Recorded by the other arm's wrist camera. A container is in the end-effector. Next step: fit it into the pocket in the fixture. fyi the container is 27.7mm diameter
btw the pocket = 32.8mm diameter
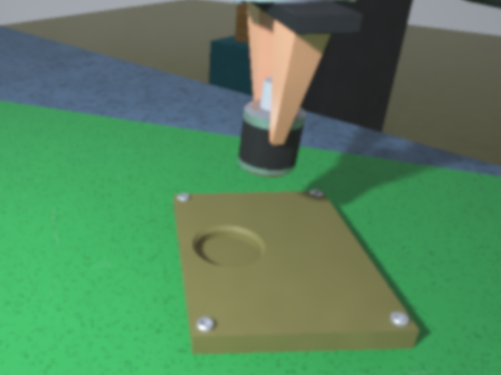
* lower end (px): (265, 166)
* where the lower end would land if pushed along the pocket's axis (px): (258, 231)
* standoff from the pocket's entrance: 38 mm
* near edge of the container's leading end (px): (265, 176)
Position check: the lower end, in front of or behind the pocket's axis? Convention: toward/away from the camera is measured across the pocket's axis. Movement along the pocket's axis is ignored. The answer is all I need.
behind
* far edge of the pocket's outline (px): (230, 227)
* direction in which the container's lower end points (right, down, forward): [-0.03, 0.87, 0.50]
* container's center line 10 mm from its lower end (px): (268, 147)
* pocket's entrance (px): (228, 244)
